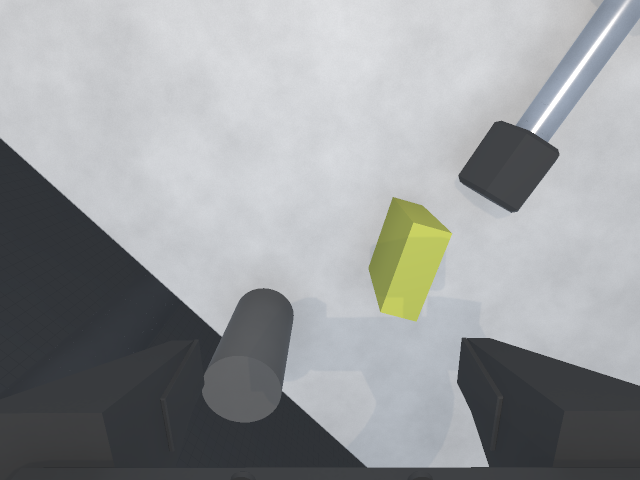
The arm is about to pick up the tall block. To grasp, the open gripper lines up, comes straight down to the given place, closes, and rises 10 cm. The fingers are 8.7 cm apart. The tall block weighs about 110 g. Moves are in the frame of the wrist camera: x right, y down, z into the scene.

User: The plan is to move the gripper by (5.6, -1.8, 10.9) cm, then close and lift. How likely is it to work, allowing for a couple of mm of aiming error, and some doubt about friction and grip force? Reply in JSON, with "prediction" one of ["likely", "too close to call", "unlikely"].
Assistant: {"prediction": "unlikely"}
